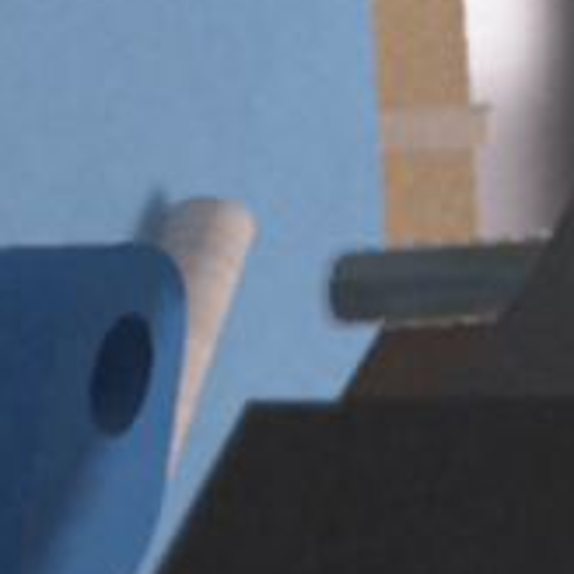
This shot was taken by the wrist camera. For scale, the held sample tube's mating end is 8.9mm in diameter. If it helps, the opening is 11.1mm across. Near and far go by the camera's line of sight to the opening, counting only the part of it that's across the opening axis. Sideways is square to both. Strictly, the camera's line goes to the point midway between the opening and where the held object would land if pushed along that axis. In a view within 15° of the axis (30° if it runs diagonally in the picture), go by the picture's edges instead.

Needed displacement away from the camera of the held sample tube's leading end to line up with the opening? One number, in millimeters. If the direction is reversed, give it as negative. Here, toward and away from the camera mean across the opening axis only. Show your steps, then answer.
Tip at [332, 288], opening at [123, 374]
Gap along the axis ≈ 13.9 mm
Pushed straight in, it lands at [208, 292]
Its miss has a component of 73.4 px farther from the camera
Scale that way ≈ 4.66 px/mm
Offset = 73.4 / 4.66 = 15.8 mm
=> -15.8
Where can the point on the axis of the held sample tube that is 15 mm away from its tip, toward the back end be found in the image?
[466, 279]
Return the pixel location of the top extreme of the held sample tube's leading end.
[334, 251]
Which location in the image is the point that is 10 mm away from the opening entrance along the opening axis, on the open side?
[229, 371]
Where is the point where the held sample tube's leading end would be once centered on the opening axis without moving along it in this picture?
[270, 369]
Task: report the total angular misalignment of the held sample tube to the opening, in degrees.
2
